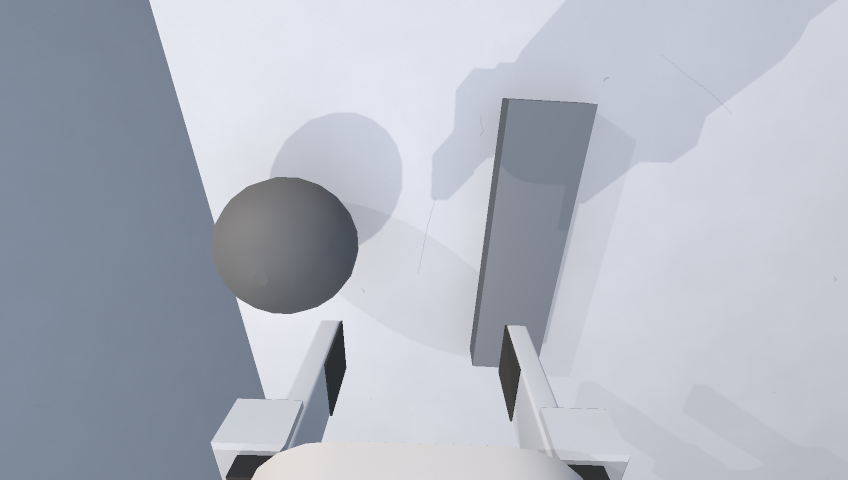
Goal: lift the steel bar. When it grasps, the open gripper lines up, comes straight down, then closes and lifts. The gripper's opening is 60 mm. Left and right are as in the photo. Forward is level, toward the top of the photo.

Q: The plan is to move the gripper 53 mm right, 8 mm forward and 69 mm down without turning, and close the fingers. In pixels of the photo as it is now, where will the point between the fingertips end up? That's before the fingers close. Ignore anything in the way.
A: (522, 251)

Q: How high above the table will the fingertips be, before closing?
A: 9 mm

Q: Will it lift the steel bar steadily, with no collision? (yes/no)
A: yes

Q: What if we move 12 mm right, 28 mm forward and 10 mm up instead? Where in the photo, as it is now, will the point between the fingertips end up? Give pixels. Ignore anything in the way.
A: (459, 300)

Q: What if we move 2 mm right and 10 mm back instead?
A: (427, 367)

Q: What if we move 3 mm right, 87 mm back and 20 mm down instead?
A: (429, 451)

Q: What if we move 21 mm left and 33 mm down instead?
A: (379, 299)

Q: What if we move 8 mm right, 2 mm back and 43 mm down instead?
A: (440, 292)

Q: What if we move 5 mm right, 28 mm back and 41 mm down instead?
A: (433, 335)

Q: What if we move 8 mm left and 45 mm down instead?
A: (408, 286)
